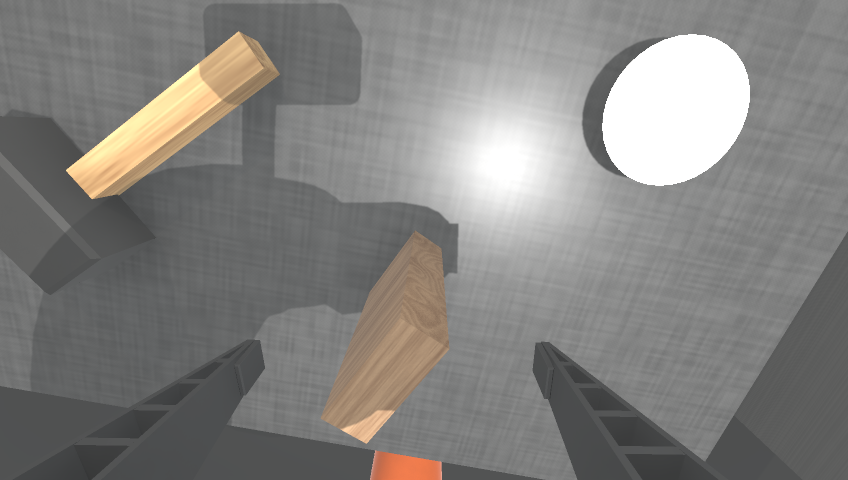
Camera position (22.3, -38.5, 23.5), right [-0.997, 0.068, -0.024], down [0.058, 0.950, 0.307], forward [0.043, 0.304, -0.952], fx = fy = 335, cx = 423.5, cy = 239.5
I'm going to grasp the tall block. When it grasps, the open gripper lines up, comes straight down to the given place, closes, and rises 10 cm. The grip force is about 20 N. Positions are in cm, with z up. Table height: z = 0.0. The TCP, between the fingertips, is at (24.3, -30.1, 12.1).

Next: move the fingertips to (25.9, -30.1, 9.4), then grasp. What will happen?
It's held firmly, and lifts cleanly.

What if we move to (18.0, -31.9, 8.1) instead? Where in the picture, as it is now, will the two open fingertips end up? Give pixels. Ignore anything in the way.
(417, 266) and (640, 267)

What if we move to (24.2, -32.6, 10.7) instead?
(268, 283) and (526, 284)

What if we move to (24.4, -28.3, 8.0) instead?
(304, 333) and (506, 335)
